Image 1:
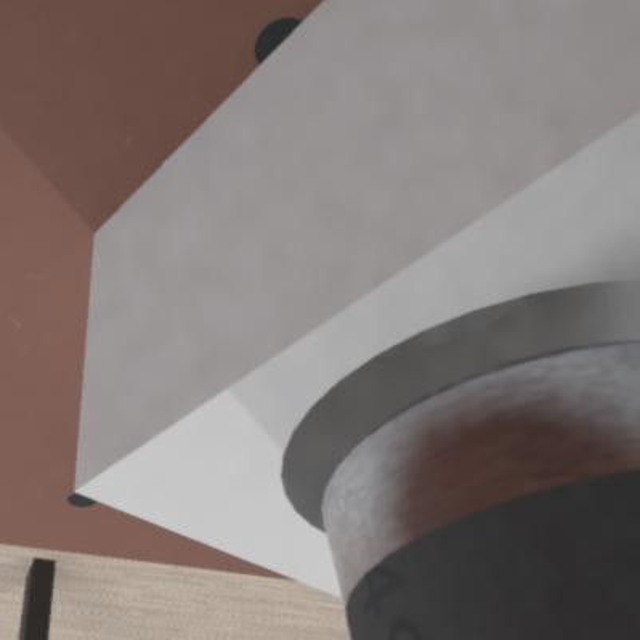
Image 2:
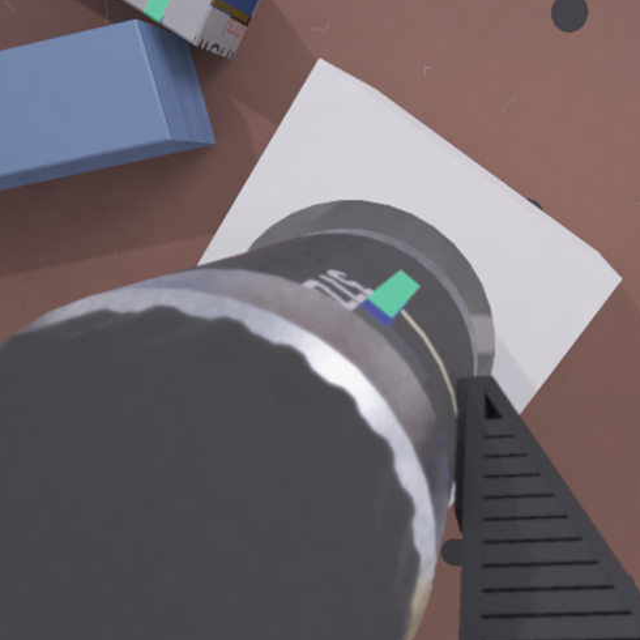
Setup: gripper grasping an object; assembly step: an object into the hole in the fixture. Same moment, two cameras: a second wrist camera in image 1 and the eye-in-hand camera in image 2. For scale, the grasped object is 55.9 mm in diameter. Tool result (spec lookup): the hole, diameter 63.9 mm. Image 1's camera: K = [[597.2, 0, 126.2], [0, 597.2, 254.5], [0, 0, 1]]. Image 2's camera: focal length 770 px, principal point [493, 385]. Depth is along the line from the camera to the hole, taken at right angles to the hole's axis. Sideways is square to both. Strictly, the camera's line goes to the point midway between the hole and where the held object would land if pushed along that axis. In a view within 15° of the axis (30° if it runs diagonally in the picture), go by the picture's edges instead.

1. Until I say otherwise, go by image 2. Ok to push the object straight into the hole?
Yes. It's lined up and straight, so push it straight in.
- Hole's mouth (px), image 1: [520, 453]
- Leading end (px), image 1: [542, 475]
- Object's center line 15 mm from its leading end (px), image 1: [613, 604]
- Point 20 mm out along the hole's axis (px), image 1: [611, 617]
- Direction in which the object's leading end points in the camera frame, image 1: [0.02, -0.65, 0.76]
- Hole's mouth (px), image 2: [357, 341]
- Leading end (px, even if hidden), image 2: [354, 353]
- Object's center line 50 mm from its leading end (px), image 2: [292, 421]
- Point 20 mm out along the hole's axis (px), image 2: [336, 361]
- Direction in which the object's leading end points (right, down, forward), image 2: [0.03, -0.26, 0.96]
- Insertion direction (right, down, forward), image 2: [0.04, -0.27, 0.96]
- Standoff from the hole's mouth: 4.3 mm
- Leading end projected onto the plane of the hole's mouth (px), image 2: [358, 349]
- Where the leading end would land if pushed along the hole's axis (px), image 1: [525, 445]
